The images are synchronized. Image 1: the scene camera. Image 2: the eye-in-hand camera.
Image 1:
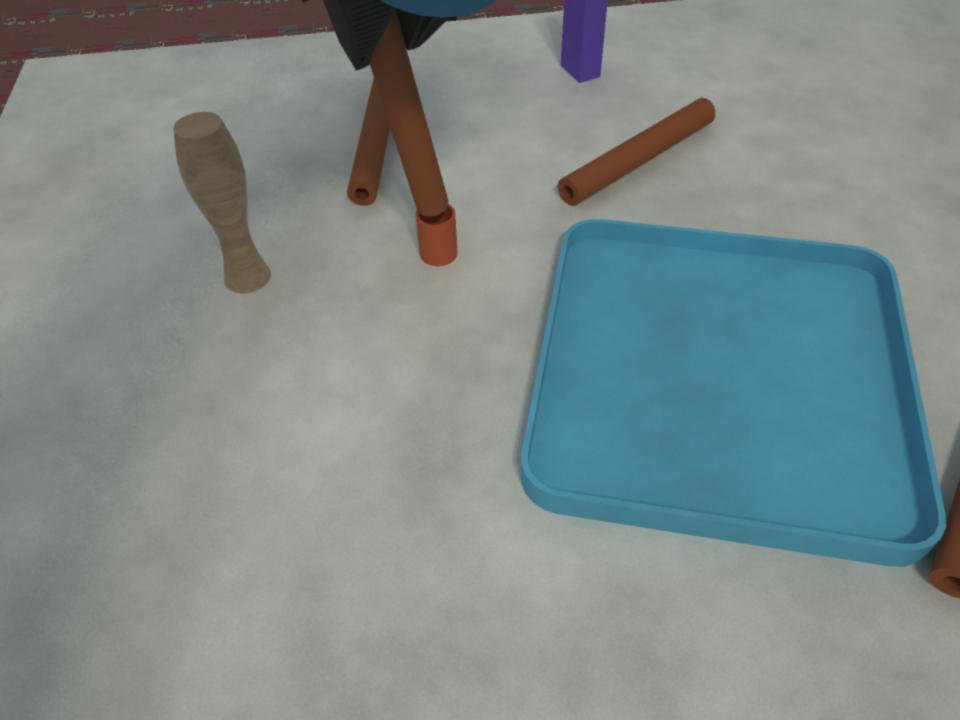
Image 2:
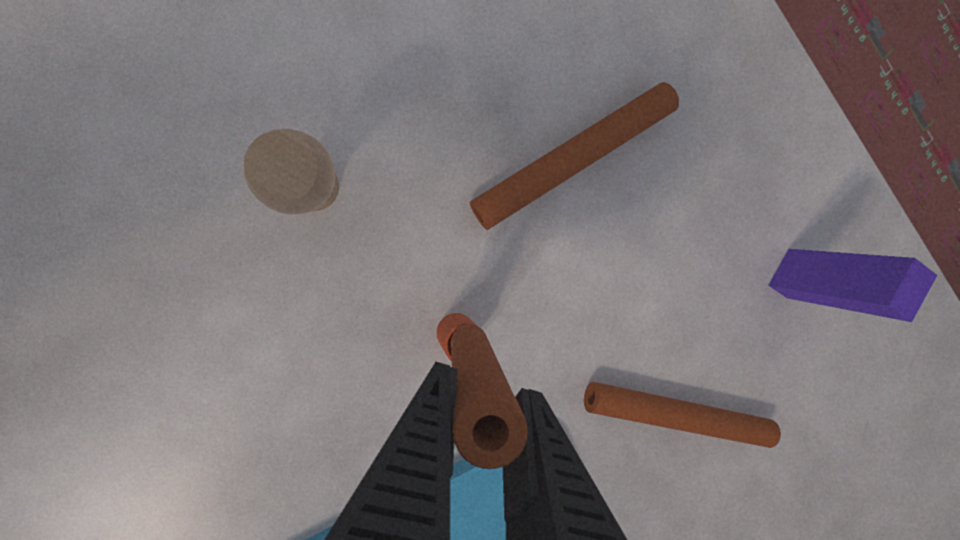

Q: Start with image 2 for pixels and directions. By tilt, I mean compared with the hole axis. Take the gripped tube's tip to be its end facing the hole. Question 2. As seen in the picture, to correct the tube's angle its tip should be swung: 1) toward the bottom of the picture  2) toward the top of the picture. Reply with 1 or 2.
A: 2
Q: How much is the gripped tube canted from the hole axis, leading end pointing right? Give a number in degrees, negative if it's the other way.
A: 9.1
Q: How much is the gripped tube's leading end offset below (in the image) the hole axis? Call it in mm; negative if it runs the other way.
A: -2.1
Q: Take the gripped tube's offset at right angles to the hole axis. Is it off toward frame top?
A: Yes
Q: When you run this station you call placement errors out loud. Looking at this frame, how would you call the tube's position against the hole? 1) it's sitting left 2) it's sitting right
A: 2
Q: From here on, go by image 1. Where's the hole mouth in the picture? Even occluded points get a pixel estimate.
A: [435, 213]
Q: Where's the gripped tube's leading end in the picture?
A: [432, 204]
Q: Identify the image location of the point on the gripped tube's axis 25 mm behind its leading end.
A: [420, 166]
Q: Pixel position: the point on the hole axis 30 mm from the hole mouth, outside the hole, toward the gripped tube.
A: [431, 163]
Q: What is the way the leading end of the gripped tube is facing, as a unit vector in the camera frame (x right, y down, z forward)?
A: [0.17, 0.57, 0.80]
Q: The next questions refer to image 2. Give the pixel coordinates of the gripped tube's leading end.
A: [469, 342]
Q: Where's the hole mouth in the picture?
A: [465, 344]
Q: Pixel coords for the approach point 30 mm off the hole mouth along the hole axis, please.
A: [480, 362]
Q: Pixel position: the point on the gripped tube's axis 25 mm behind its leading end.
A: [471, 352]
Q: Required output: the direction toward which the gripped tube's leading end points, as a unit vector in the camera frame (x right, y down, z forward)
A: [-0.06, -0.03, 1.00]
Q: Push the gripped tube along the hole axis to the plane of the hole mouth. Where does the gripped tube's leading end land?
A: [467, 340]
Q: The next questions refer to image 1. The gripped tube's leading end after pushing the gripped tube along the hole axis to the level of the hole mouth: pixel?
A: [433, 211]
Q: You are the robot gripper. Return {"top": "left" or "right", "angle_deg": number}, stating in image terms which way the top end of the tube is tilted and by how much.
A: {"top": "left", "angle_deg": 9.0}
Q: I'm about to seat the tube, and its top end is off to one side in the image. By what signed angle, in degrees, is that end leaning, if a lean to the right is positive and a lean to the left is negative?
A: -9.0°
